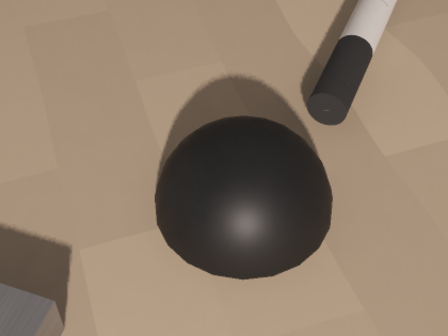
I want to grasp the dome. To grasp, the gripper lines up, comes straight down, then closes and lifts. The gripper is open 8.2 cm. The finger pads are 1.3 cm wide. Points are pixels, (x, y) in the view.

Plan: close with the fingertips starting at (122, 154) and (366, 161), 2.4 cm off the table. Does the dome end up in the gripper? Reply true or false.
false
